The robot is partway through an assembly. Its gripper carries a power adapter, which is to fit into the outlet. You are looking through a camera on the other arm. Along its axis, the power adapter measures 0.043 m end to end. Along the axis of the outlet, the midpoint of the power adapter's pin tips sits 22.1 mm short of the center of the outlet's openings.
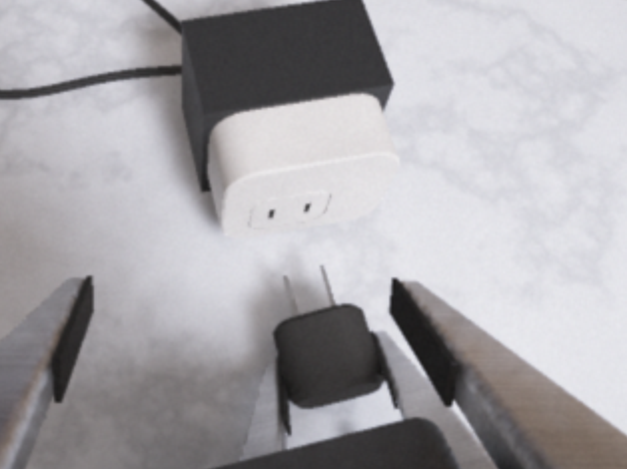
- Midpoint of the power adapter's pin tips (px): (304, 272)
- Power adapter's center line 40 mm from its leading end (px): (336, 387)
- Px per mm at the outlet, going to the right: 2.9
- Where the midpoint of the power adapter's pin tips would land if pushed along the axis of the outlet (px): (288, 215)

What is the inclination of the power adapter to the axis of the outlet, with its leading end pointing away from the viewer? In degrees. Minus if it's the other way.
0

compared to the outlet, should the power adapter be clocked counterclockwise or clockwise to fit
clockwise

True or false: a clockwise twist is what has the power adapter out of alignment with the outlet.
False

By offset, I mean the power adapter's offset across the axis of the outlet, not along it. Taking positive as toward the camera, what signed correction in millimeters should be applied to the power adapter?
+3 mm

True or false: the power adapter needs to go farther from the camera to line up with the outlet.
False

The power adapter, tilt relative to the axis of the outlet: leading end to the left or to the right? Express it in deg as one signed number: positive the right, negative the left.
0
